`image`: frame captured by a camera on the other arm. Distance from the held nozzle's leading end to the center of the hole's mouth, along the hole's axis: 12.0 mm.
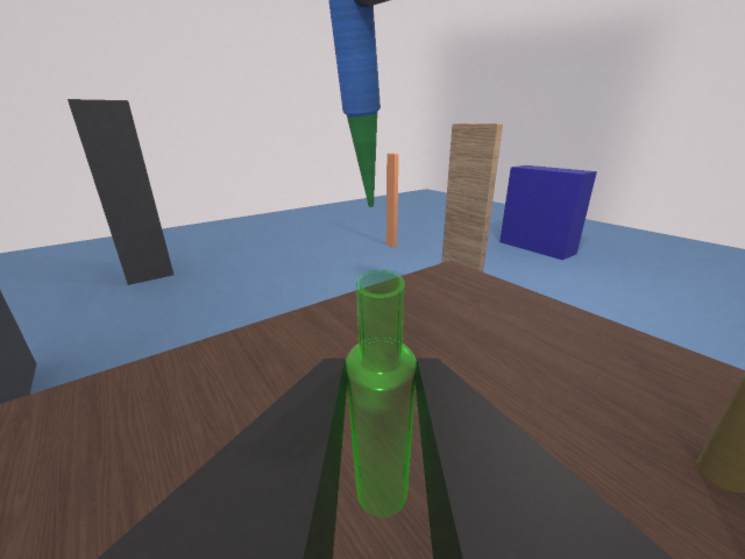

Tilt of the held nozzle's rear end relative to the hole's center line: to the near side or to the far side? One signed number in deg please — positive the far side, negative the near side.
-0.9
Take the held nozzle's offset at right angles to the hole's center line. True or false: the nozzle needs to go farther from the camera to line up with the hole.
False
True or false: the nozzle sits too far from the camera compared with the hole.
True
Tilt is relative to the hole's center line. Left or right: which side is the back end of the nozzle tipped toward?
Left
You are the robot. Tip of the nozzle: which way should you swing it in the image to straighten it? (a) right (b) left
b
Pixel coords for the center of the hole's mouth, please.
(380, 282)
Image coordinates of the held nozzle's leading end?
(371, 206)
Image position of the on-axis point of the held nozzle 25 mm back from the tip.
(363, 124)
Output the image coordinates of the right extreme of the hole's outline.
(400, 281)
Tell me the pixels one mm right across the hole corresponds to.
3.5
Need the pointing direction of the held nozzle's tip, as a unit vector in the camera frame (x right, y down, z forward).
[0.09, 0.82, 0.57]
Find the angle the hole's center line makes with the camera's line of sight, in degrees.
55.7
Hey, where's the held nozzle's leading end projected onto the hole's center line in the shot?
(379, 244)
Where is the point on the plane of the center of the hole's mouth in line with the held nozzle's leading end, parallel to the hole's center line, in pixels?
(371, 238)
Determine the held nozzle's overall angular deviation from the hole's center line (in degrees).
4.2
